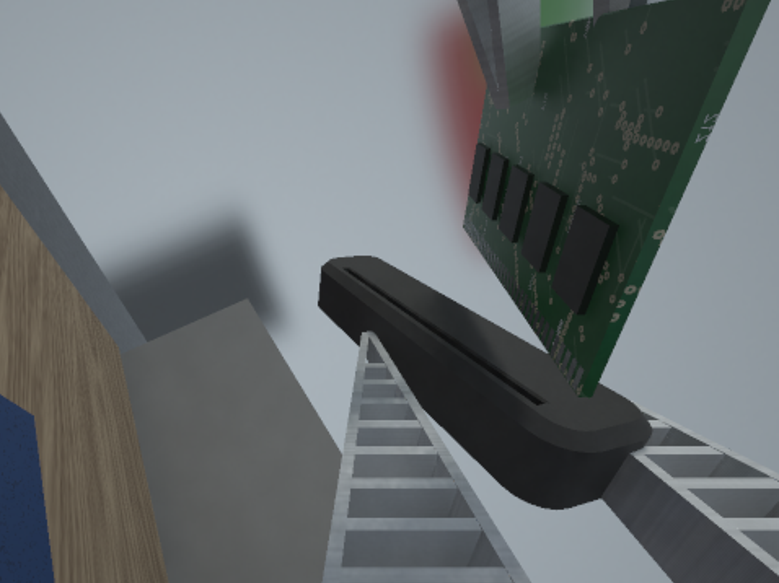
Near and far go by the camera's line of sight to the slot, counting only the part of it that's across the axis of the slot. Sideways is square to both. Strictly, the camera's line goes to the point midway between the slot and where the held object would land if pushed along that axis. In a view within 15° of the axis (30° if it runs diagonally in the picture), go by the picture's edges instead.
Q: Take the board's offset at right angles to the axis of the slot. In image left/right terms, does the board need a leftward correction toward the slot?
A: Yes
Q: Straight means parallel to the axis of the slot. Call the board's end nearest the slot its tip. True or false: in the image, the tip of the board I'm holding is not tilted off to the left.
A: True
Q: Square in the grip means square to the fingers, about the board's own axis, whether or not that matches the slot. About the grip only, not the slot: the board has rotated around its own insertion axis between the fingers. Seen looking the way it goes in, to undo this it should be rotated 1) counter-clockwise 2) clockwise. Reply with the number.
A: 1
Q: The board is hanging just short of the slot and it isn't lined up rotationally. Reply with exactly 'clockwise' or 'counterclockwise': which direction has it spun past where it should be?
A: clockwise
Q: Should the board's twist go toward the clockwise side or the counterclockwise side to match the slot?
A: counterclockwise
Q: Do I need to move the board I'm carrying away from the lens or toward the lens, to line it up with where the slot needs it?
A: I need to move it away from the lens.
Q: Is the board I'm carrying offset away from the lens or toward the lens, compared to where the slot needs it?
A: It's offset toward the lens.
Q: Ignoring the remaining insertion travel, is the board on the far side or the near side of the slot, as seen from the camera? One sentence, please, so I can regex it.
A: It is on the near side.
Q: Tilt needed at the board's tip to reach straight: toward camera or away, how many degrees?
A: Toward, 6°
